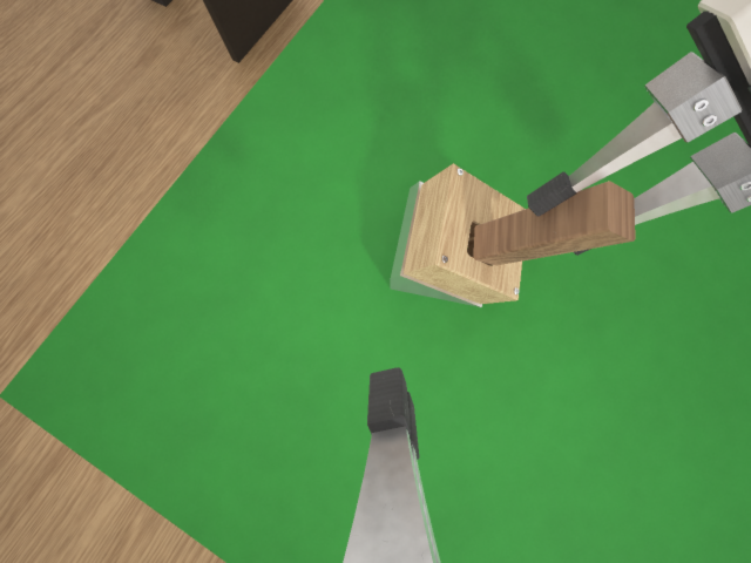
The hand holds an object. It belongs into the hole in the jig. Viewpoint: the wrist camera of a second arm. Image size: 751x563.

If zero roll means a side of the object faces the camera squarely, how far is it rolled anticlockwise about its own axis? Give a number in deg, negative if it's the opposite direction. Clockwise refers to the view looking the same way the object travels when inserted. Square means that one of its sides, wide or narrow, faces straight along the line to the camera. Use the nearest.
-22

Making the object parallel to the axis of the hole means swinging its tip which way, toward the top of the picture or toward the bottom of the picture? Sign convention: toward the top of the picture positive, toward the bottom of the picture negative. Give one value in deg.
-2

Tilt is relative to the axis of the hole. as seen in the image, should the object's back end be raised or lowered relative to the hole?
it should be raised.

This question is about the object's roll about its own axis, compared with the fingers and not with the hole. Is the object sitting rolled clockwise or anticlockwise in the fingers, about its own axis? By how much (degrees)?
Anticlockwise, 22 degrees

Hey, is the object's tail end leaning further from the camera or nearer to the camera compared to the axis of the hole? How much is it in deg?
Nearer, 1 degree

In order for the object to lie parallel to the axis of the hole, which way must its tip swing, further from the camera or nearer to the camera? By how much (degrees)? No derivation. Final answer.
Nearer, 1 degree

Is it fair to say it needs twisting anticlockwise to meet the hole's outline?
No

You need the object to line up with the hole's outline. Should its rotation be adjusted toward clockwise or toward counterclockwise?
It should be adjusted toward clockwise.

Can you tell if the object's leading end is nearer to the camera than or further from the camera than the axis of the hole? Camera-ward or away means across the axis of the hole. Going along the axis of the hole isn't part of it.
Nearer

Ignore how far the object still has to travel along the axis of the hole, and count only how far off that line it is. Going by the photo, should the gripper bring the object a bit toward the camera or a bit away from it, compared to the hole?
A bit away from the camera, 2.9 mm.

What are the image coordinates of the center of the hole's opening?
(482, 243)

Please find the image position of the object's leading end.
(487, 245)

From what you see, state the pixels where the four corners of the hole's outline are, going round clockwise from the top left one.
(472, 221), (497, 234), (493, 266), (467, 253)

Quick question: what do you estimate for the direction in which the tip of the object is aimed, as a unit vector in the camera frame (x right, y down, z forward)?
[-0.49, 0.09, 0.87]

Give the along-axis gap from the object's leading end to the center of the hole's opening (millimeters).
5.6 mm

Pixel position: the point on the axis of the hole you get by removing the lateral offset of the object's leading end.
(488, 241)

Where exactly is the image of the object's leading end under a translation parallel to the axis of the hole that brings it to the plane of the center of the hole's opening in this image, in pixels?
(481, 247)

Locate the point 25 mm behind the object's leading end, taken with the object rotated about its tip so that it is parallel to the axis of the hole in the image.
(516, 237)
